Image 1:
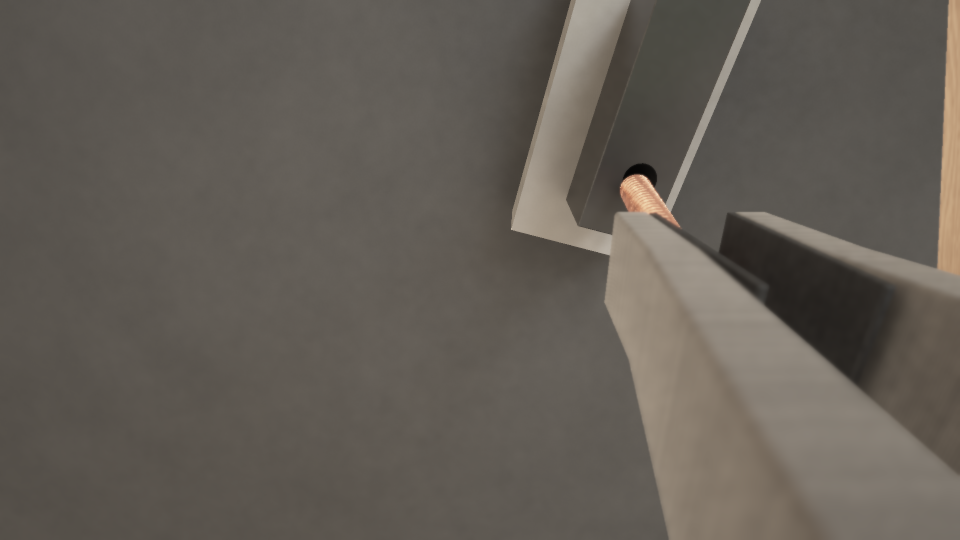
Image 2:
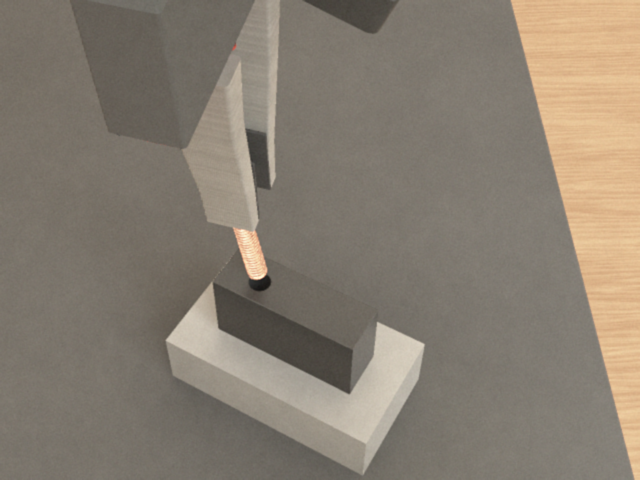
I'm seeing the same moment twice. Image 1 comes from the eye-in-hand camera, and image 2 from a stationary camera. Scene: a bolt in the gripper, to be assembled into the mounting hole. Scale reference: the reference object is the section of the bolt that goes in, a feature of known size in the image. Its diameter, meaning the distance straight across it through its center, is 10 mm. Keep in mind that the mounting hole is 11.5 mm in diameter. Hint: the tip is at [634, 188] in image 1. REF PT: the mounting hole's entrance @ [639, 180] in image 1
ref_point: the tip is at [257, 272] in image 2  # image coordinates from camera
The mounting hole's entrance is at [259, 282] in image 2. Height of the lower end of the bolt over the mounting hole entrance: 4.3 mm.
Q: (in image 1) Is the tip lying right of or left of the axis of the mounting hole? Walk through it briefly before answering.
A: Tip at [634, 188], mounting hole at [639, 180]
Gap along the axis ≈ 4.3 mm
Pushed straight in, it lands at [631, 185]
Its miss has a component of 7.4 px left
Scale that way ≈ 3.0 px/mm
Offset = 7.4 / 3.0 = 2.5 mm
Answer: left
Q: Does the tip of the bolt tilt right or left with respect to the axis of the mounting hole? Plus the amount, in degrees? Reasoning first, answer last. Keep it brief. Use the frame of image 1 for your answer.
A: Tip at [634, 188]
10 mm back along its center line: [641, 199]
If it were straight, that would be at [642, 194]
The difference has a component of 0.4 px left
At about 3.27 px/mm, that's 0.4 / 3.27 = 0.1 mm
Its back end leans asin(0.1 / 10) = 1° that way, so its tip points right
Answer: 1° right
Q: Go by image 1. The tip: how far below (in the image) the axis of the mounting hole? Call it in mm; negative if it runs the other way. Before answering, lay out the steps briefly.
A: Tip at [634, 188], mounting hole at [639, 180]
Gap along the axis ≈ 4.3 mm
Pushed straight in, it lands at [631, 185]
Its miss has a component of 5.4 px down in the image
Scale that way ≈ 2.96 px/mm
Offset = 5.4 / 2.96 = 1.8 mm
Answer: 1.8
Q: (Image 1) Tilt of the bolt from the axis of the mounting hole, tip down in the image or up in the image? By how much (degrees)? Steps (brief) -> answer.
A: Tip at [634, 188]
10 mm back along its center line: [641, 199]
If it were straight, that would be at [642, 194]
The difference has a component of 5.4 px down in the image
At about 3.19 px/mm, that's 5.4 / 3.19 = 1.7 mm
Its back end leans asin(1.7 / 10) = 10° that way, so its tip points up in the image
Answer: 10° up
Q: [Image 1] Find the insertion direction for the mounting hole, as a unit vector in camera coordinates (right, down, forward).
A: [0.08, -0.37, 0.92]
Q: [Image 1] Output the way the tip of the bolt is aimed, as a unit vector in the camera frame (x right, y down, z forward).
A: [0.10, -0.52, 0.85]
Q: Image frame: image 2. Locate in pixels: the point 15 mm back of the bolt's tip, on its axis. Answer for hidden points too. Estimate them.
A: [251, 252]
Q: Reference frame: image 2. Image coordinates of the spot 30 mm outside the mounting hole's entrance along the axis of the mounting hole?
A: [257, 245]
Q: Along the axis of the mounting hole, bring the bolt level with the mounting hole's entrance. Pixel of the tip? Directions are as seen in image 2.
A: [257, 277]
